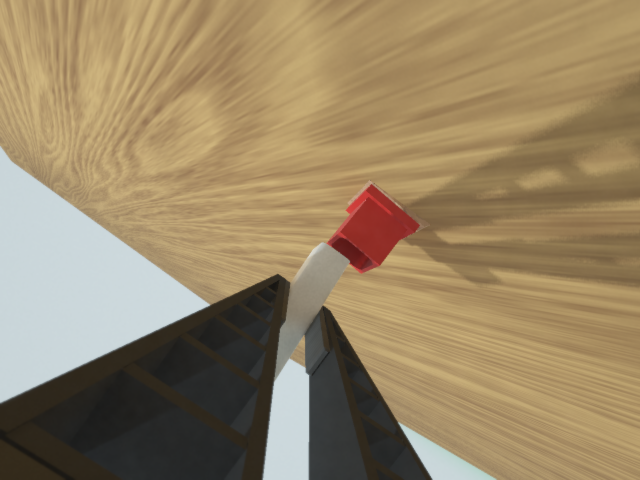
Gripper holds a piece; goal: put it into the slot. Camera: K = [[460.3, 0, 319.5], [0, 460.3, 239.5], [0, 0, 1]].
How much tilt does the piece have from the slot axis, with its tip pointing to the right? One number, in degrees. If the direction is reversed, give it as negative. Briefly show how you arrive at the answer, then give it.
Tip at (330, 255)
20 mm back along its center line: (296, 308)
If it were straight, that would be at (291, 304)
The difference has a component of 6.4 px to the right
At about 3.29 px/mm, that's 6.4 / 3.29 = 1.9 mm
Its back end leans asin(1.9 / 20) = 5° that way, so its tip points to the left
Final answer: -5
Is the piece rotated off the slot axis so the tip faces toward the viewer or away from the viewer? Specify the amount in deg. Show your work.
Tip at (330, 255)
20 mm back along its center line: (296, 308)
If it were straight, that would be at (291, 304)
The difference has a component of 0.4 px toward the viewer
At about 0.48 px/mm, that's 0.4 / 0.48 = 0.8 mm
Its back end leans asin(0.8 / 20) = 2° that way, so its tip points away from the viewer
Final answer: 2° away
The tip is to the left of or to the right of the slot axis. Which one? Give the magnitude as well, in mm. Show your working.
Tip at (330, 255), slot at (351, 254)
Gap along the axis ≈ 4.7 mm
Pushed straight in, it lands at (339, 244)
Its miss has a component of 15.0 px to the left
Scale that way ≈ 3.13 px/mm
Offset = 15.0 / 3.13 = 4.8 mm
Final answer: 4.8 mm left
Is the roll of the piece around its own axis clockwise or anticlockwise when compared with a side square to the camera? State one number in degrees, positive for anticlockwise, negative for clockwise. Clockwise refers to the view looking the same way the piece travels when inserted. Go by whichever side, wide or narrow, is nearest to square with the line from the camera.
-8
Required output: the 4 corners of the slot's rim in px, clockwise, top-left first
(329, 245), (342, 235), (375, 263), (359, 270)
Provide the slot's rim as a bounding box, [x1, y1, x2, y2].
[329, 235, 375, 270]
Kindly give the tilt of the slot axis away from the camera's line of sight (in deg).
72
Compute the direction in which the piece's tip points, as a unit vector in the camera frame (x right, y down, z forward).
[0.52, -0.78, 0.33]
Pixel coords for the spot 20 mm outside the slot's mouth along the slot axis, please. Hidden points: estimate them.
(312, 302)
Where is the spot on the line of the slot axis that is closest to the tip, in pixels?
(342, 265)
